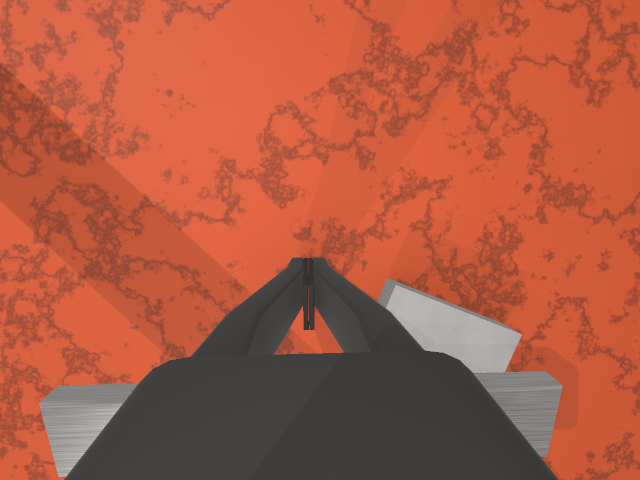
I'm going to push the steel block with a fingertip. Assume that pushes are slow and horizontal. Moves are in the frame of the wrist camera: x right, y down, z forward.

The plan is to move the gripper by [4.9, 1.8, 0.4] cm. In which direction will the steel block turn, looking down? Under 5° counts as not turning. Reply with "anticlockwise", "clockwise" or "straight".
straight

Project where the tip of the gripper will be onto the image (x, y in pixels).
[397, 307]

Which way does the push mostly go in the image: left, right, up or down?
right
